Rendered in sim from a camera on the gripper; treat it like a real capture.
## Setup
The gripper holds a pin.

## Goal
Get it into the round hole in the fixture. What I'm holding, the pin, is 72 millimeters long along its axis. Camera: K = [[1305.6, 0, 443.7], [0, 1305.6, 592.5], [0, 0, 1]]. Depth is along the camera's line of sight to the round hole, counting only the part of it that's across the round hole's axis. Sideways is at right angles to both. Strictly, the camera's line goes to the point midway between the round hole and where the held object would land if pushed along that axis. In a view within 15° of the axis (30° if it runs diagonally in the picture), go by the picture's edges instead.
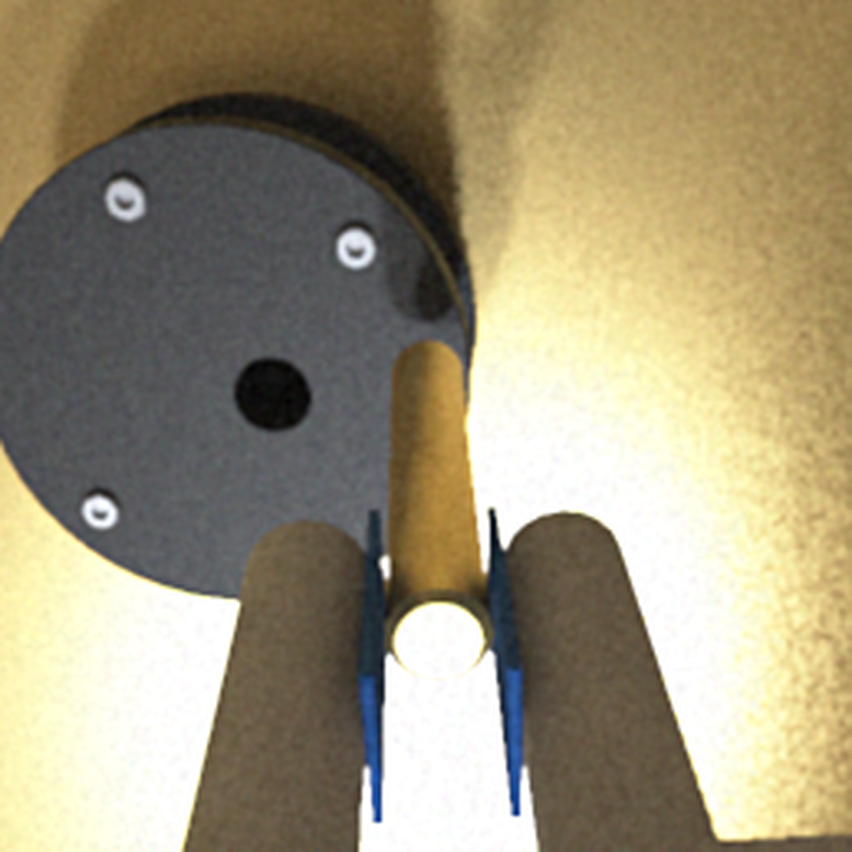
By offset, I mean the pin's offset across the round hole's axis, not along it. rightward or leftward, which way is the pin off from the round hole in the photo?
rightward
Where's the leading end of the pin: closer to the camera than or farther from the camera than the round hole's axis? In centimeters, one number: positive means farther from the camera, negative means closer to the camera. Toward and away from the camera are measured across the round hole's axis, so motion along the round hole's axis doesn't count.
-1.47
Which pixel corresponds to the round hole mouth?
[272, 395]
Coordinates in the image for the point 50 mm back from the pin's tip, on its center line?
[434, 534]
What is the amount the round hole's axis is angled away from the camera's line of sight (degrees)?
22°
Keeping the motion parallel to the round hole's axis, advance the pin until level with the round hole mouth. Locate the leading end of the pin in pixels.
[431, 349]
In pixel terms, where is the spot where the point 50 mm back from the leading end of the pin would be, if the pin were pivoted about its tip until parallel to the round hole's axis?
[397, 528]
